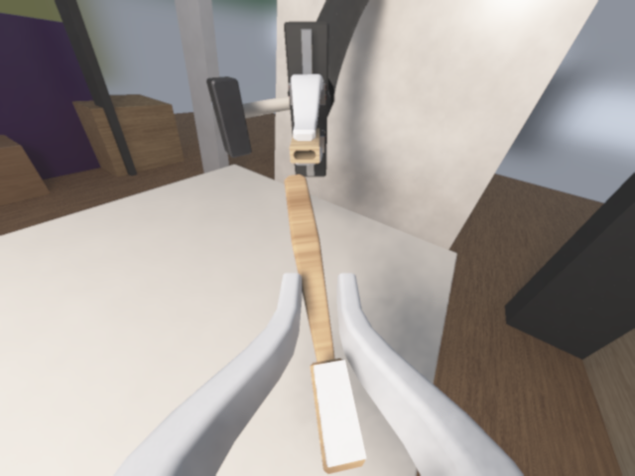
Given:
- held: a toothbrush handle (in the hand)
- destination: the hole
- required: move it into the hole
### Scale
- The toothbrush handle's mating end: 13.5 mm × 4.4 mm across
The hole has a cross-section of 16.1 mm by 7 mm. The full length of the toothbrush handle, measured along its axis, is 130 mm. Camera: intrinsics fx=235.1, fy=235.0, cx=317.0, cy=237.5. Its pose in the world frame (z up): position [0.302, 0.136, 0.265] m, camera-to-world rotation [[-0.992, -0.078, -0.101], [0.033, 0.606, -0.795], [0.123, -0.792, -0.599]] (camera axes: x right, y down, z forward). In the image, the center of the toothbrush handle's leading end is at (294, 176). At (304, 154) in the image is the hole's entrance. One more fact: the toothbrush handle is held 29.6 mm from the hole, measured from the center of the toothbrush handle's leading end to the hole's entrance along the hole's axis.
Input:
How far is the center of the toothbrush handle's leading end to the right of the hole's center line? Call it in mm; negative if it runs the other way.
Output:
-4.1
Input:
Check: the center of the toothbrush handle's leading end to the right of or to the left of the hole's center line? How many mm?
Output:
4.1 mm left
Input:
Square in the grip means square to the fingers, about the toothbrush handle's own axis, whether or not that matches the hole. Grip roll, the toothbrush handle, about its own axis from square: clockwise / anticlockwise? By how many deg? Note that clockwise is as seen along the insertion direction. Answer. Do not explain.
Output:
1 deg clockwise
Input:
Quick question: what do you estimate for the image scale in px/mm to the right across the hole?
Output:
1.4
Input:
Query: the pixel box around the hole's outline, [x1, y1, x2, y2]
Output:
[293, 149, 316, 159]
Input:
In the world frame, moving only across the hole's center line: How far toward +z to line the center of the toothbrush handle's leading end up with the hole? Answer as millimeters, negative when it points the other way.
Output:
+2.8
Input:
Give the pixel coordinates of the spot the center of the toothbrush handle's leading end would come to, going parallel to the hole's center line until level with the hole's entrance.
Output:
(298, 158)
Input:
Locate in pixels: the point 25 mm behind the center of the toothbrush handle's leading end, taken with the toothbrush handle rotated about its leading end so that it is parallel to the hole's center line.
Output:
(290, 197)
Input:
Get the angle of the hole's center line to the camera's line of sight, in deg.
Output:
21
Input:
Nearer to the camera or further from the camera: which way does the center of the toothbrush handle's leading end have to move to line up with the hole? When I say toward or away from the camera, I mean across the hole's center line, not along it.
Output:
nearer
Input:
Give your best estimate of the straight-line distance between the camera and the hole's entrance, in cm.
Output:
17.5 cm
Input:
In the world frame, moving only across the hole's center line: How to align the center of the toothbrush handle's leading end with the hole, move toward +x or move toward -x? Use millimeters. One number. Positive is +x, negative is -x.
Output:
-4.3
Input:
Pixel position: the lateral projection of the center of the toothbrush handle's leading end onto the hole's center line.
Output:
(302, 173)
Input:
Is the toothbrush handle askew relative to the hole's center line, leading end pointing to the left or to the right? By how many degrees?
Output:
11 deg left
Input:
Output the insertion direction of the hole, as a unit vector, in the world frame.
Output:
[-0.04, -1.00, 0.06]
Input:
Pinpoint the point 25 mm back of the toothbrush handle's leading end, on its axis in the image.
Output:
(299, 203)
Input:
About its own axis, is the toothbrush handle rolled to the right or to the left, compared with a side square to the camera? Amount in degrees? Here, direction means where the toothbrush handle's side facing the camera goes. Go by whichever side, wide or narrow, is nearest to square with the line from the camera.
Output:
5 deg right
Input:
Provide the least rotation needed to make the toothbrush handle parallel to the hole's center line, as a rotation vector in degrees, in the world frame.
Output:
[8, -1, -11]
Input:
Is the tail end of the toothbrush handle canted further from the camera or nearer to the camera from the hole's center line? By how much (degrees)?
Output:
7 deg further
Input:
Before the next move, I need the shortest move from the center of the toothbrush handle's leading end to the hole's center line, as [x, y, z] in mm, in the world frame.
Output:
[-4.3, 0.3, 2.8]
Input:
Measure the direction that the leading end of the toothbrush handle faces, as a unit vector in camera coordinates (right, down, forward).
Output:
[-0.16, -0.75, 0.64]
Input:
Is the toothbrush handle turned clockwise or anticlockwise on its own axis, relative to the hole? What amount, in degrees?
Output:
0 deg
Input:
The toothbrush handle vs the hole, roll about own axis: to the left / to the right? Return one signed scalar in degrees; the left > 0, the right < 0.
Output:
0
